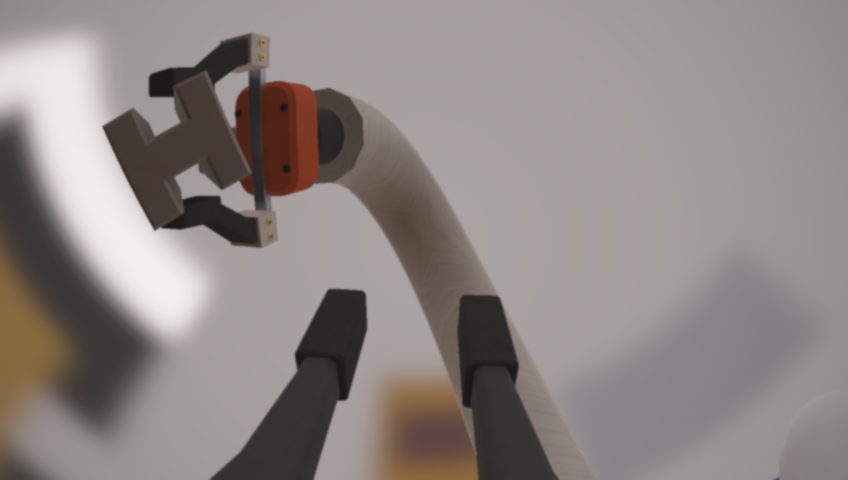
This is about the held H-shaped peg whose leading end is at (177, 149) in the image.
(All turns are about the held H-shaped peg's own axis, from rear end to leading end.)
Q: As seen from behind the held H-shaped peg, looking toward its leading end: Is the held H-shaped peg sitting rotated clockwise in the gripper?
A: yes
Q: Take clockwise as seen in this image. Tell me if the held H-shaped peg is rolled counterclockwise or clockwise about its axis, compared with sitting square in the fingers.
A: counterclockwise
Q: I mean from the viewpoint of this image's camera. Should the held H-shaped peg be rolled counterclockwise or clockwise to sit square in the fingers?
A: clockwise
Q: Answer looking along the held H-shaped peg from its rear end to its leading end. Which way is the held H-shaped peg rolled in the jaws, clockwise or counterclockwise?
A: clockwise
